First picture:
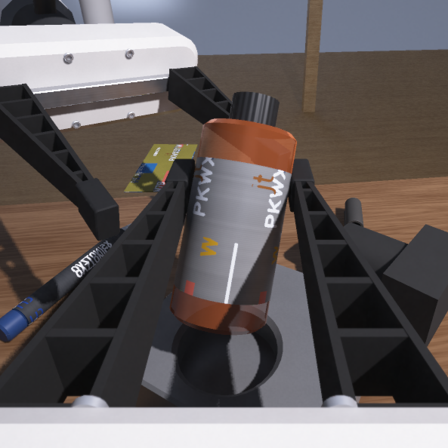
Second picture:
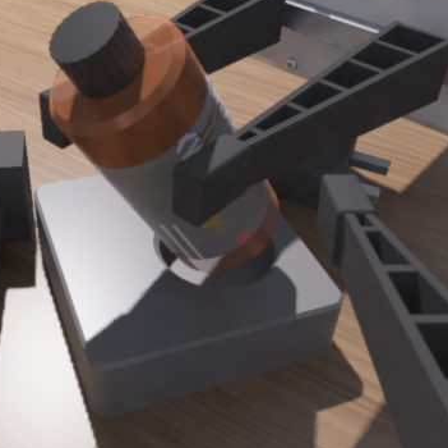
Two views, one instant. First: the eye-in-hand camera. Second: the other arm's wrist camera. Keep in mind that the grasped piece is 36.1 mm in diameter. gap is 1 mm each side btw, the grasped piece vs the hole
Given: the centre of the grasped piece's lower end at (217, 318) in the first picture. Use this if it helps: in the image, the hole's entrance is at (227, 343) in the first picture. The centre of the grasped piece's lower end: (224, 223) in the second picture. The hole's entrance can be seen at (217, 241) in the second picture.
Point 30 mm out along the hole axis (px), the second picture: (225, 166)
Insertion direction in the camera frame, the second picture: [-0.05, 0.78, 0.62]
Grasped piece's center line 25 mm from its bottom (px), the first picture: (229, 251)
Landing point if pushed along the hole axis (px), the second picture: (221, 250)
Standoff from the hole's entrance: 11 mm
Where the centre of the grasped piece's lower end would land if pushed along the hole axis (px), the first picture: (218, 338)
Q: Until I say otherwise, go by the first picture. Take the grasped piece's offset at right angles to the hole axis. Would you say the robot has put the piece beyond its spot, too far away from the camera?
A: Yes
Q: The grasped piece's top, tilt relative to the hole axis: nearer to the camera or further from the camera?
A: Further
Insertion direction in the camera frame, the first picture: [0.00, 0.89, 0.46]
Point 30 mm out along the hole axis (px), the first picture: (224, 283)
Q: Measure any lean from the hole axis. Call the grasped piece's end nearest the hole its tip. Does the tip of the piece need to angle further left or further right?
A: Further right
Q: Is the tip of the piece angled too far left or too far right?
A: Too far left
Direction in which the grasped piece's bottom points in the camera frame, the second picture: [0.42, 0.51, 0.75]
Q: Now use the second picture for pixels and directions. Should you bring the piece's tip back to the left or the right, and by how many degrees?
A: The left, 25°
